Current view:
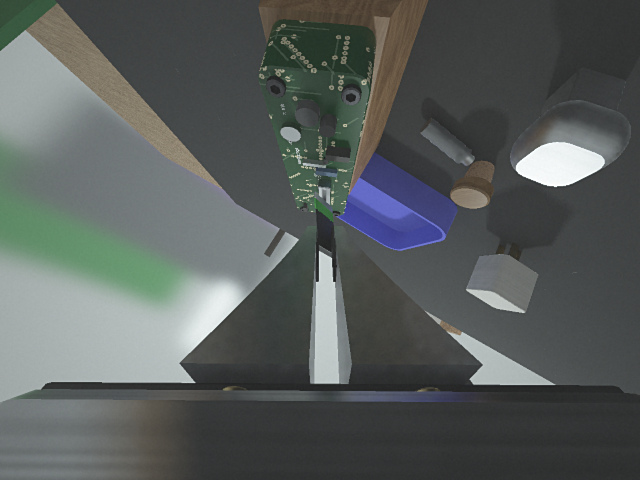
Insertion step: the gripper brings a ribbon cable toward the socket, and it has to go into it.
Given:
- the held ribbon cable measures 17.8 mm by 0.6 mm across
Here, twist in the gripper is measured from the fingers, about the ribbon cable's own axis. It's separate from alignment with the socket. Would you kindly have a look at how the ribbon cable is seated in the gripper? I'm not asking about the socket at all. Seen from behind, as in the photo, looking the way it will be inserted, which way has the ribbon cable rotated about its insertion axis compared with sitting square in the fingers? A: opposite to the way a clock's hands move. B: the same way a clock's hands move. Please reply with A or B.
A
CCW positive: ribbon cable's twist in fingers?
+32°
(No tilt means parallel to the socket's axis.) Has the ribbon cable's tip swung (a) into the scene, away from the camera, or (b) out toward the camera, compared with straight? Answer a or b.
a
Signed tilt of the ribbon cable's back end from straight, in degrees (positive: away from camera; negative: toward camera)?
-12°
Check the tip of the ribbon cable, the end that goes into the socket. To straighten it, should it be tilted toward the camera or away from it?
Toward the camera
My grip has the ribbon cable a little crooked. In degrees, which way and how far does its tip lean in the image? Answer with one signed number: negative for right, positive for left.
12°
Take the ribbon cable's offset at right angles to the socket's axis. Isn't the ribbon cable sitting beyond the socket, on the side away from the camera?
No
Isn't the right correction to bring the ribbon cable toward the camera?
No
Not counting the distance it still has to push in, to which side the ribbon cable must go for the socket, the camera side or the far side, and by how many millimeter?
To the far side, 5.9 mm.
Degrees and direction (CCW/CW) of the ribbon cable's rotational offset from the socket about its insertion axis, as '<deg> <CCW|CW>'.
31 CCW
